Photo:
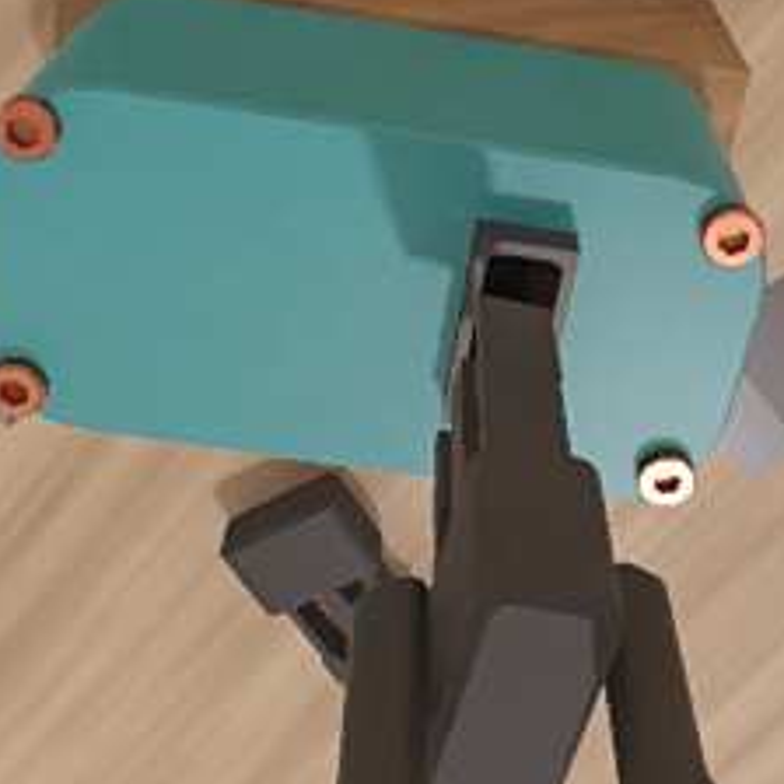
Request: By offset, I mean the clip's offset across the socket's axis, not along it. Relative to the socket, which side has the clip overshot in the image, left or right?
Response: Left
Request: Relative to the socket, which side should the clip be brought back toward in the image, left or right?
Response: Right
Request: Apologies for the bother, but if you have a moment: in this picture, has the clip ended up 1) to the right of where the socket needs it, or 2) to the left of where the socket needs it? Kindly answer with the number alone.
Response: 2
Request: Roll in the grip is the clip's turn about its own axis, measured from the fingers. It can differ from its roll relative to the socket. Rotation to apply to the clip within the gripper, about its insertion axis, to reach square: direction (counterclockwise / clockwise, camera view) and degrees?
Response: counterclockwise, 18°
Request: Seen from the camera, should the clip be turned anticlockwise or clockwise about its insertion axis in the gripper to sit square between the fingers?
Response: Anticlockwise
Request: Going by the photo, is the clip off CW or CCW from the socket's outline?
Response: It's off 5° CW.
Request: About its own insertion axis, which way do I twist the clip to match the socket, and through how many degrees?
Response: Counterclockwise, through 5 degrees.
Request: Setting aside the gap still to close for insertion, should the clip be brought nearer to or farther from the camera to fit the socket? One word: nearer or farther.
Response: farther
